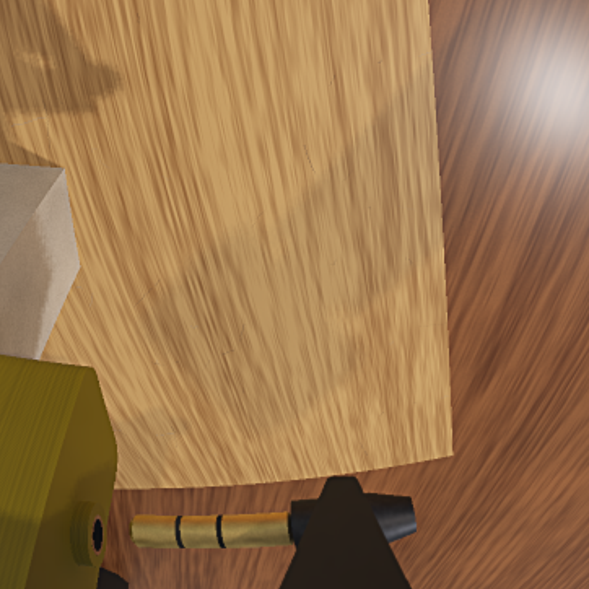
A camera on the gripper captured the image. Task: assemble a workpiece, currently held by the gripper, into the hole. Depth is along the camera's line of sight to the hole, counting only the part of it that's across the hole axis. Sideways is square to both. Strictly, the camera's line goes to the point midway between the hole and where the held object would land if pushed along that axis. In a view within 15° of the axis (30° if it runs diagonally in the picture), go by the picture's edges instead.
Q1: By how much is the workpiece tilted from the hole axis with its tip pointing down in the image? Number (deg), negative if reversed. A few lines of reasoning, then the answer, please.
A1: Tip at [133, 530]
50 mm back along its center line: [408, 515]
If it were straight, that would be at [406, 533]
The difference has a component of 17.8 px up in the image
At about 5.13 px/mm, that's 17.8 / 5.13 = 3.5 mm
Its rear end leans asin(3.5 / 50) = 4° that way, so its tip points down in the image
=> +4
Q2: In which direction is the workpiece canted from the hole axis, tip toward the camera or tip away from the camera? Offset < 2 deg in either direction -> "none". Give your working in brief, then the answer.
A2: If it were straight, the workpiece would be seen about 77° from end-on
It's seen about 69° from end-on
Its rear end leans 77 - 69 = 8° toward the camera, so its tip points away from the camera
=> away
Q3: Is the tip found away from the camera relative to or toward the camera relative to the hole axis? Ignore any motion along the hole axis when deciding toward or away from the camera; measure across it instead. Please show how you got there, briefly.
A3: Tip at [133, 530], hole at [97, 535]
Gap along the axis ≈ 9.6 mm
Pushed straight in, it lands at [83, 524]
Its miss has a component of 14.4 px toward the camera
Scale that way ≈ 1.49 px/mm
Offset = 14.4 / 1.49 = 9.7 mm
=> toward
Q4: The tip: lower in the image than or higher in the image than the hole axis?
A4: higher
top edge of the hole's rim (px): [98, 518]
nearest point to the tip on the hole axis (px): [144, 540]
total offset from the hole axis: 9.8 mm
